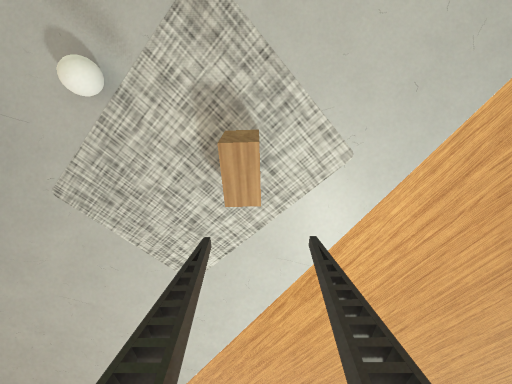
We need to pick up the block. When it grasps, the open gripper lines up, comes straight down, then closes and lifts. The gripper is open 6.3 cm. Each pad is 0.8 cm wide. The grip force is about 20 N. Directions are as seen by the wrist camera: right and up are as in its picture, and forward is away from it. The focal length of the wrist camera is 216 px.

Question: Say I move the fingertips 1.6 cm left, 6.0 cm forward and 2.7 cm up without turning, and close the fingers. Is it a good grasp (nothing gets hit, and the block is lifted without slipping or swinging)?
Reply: No

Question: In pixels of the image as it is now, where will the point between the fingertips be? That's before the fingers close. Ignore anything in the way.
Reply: (240, 197)

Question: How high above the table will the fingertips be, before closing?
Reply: 5.7 cm
